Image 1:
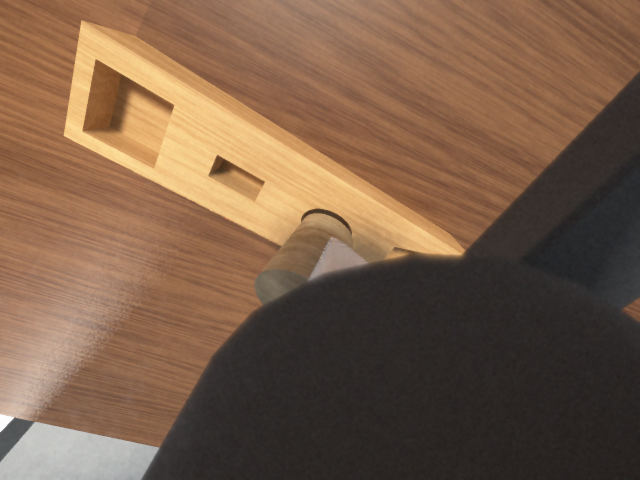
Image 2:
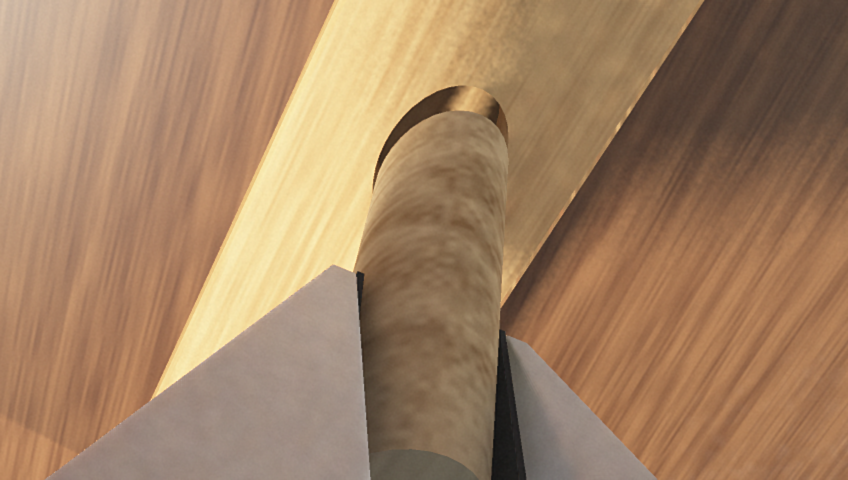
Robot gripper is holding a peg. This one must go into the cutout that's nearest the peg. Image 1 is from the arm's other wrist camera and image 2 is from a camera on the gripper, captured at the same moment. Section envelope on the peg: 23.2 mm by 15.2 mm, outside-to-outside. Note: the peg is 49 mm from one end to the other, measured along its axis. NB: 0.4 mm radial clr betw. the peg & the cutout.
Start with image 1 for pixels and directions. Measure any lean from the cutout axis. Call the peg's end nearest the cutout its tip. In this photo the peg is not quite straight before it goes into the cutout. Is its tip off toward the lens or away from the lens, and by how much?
Away from the lens, 8°
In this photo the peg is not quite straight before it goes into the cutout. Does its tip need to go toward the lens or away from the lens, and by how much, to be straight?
Toward the lens, 8°
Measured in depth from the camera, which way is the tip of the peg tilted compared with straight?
Away from the camera
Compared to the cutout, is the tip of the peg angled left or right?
Right.
